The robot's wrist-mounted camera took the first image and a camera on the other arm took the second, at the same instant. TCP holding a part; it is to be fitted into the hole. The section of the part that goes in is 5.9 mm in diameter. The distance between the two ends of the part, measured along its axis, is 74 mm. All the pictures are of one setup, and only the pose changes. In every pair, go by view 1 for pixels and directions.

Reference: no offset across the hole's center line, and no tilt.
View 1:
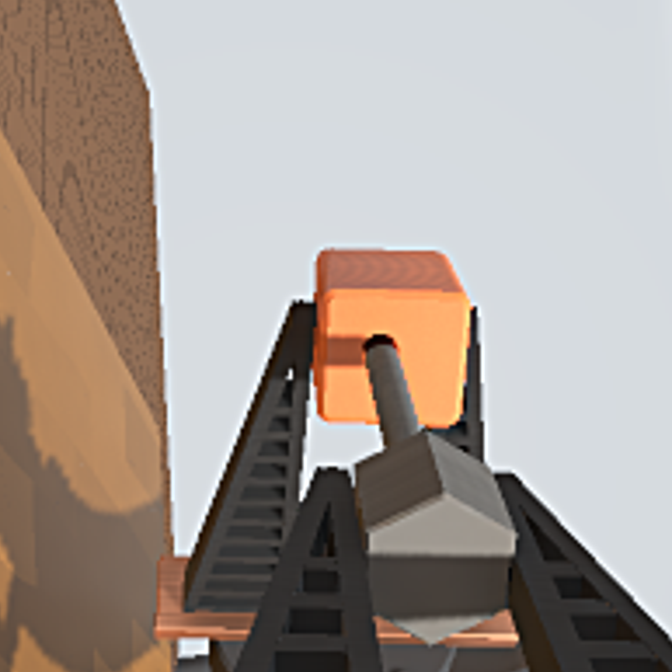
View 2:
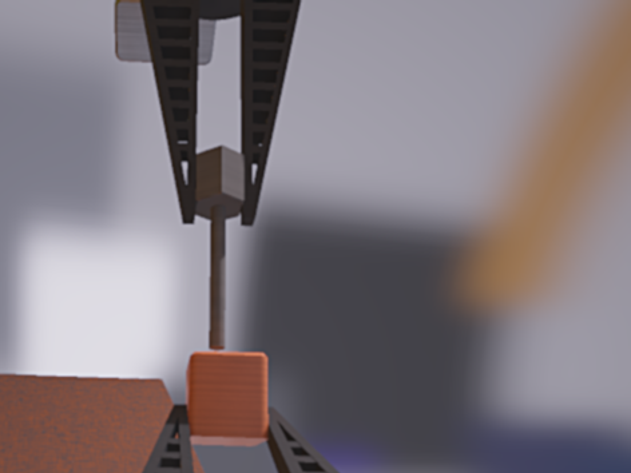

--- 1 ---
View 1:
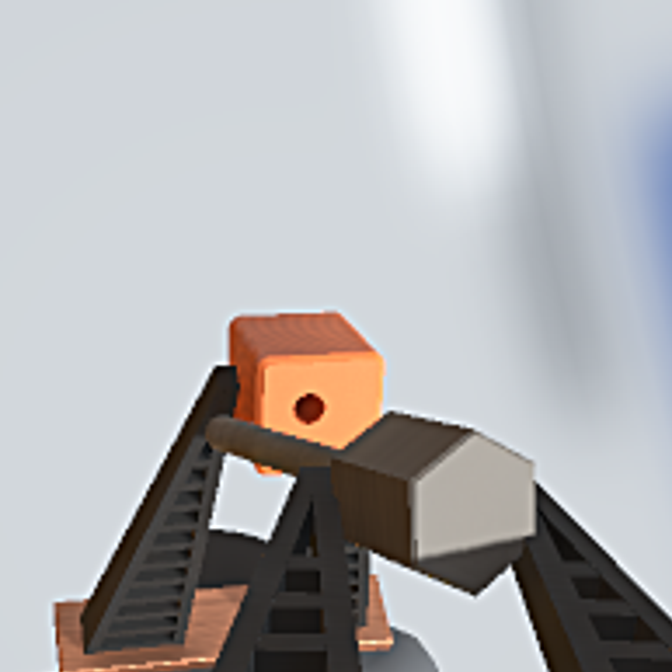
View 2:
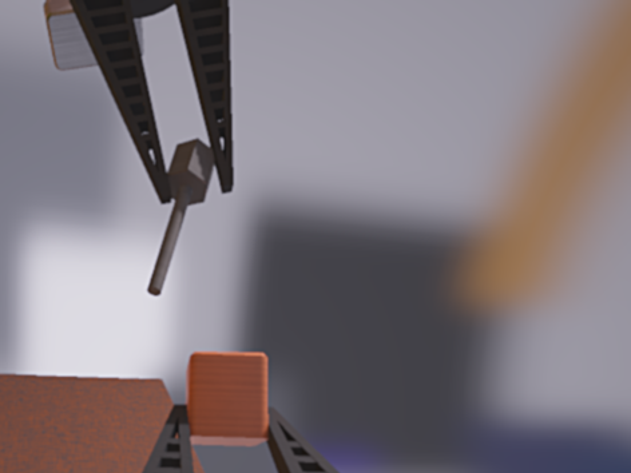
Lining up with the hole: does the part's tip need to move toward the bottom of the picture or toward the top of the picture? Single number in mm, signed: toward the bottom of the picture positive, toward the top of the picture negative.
8.9
